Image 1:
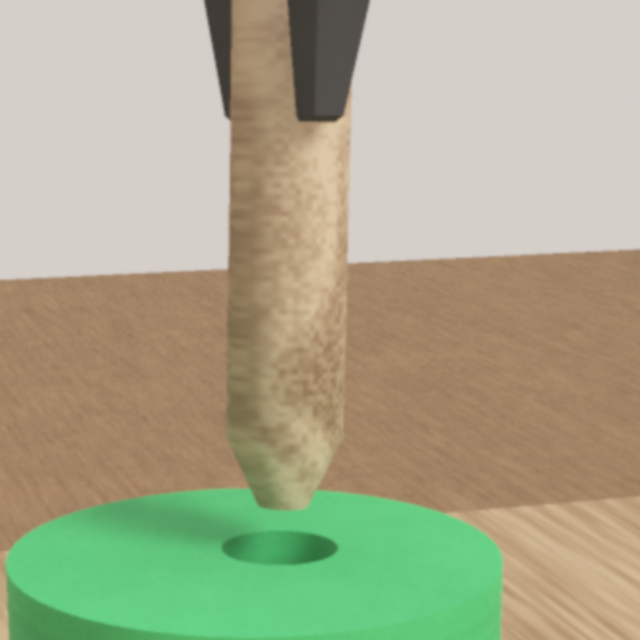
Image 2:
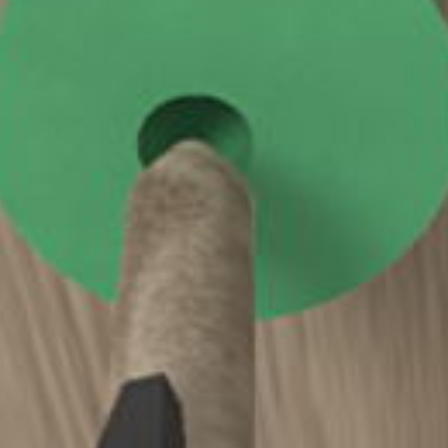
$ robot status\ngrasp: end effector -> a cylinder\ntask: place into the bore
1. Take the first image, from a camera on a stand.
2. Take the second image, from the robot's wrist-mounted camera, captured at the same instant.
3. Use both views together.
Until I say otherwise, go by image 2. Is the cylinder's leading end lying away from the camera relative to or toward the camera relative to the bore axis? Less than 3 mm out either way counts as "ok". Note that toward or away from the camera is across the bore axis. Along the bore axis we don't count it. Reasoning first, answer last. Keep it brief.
Image 2: tip at (193, 161), bore at (195, 145)
Image 1: tip at (282, 505), bore at (279, 547)
Let g be the gap along the axis, d the offset away from image 2's camera, and s the offset to the right in image 2
s ≈ -0.2 mm
In image 2 it looks 2.2 mm out along the axis: 0.51 g + 0.86 d = 2.2
In image 1 it looks 5.9 mm out along the axis: 0.96 g + 0.29 d - 0.04 s = 5.9
Solving: g = 6.5 mm, d = -1.3 mm
Answer: ok

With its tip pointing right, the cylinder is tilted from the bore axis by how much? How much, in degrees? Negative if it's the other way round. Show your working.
Tip at (193, 161)
30 mm back along its center line: (185, 308)
If it were straight, that would be at (193, 291)
The difference has a component of 8.5 px left
At about 8.33 px/mm, that's 8.5 / 8.33 = 1.0 mm
Its rear end leans asin(1.0 / 30) = 2° that way, so its tip points right
Answer: 2

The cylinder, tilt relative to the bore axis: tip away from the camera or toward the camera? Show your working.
If it were straight, the cylinder would be seen about 31° from end-on
It's seen about 36° from end-on
Its rear end leans 36 - 31 = 5° away from the camera, so its tip points toward the camera
Answer: Toward

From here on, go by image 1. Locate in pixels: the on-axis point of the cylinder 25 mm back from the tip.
(286, 330)

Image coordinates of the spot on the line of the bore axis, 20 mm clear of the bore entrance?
(279, 411)

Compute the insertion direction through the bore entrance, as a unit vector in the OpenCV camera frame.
[0.00, 0.97, 0.25]

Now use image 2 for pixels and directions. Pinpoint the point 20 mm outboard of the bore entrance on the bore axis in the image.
(195, 223)

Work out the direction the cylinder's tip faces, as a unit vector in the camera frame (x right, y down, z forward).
[0.00, -0.70, 0.72]

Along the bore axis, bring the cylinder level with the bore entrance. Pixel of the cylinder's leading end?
(193, 137)

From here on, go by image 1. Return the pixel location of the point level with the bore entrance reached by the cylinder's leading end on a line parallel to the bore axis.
(282, 550)
